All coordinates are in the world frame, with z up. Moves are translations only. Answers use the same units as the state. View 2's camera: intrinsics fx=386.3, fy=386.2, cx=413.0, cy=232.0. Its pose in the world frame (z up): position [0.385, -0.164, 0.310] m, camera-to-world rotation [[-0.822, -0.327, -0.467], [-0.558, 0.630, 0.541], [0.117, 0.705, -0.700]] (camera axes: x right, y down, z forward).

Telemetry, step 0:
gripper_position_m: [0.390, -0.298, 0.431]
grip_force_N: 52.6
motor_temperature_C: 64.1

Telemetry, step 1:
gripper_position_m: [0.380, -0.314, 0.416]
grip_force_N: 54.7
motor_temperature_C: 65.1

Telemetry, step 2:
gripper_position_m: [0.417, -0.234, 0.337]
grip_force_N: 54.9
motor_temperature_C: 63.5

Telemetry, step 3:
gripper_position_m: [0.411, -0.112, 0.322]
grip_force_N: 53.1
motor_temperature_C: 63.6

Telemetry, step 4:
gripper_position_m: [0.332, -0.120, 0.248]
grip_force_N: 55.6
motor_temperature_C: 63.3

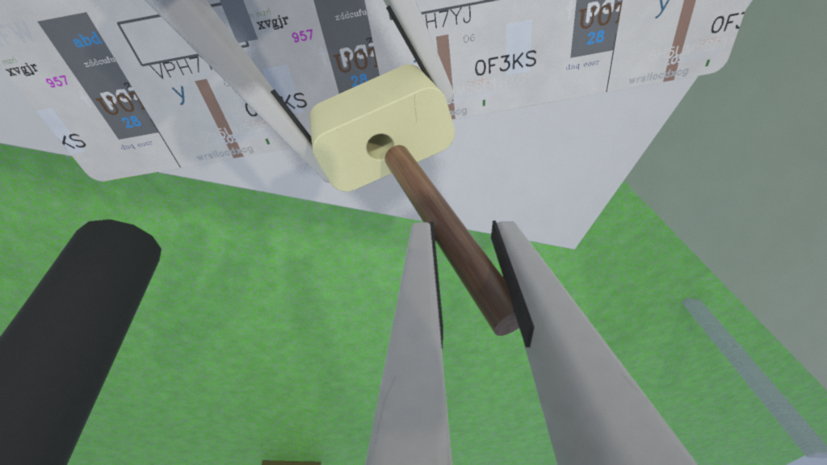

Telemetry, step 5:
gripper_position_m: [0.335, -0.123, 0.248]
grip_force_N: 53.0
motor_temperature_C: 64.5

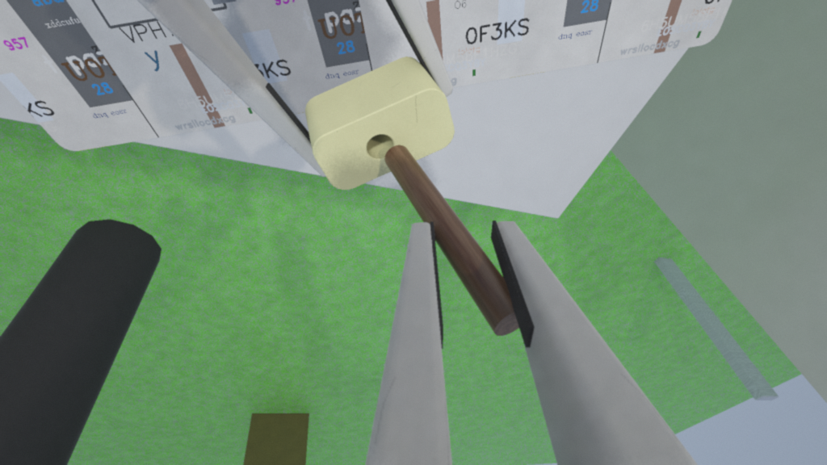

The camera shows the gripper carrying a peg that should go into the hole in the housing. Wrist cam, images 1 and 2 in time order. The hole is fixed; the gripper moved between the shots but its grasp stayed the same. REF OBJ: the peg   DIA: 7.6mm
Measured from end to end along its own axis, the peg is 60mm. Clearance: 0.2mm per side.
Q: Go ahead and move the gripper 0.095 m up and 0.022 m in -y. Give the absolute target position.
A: [0.335, -0.145, 0.343]
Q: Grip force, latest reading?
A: 53.0 N
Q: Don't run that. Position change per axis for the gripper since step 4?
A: [0.003, -0.003, 0.000]
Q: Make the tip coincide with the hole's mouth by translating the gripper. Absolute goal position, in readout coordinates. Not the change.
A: [0.340, -0.123, 0.247]
